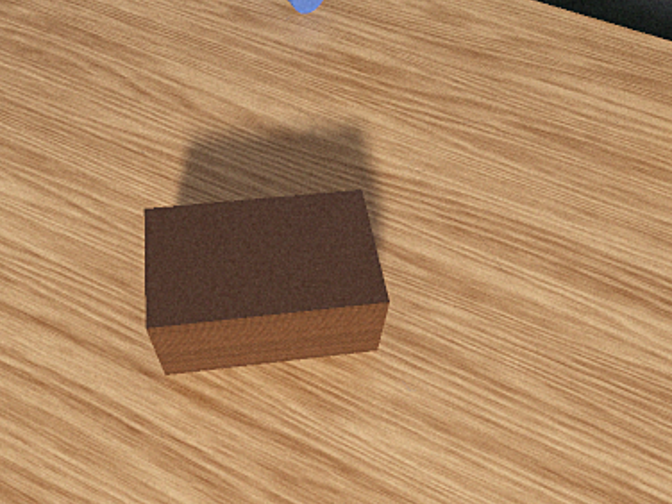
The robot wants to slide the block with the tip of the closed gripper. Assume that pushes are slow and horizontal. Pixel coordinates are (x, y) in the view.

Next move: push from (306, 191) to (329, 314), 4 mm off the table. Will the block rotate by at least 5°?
Yes
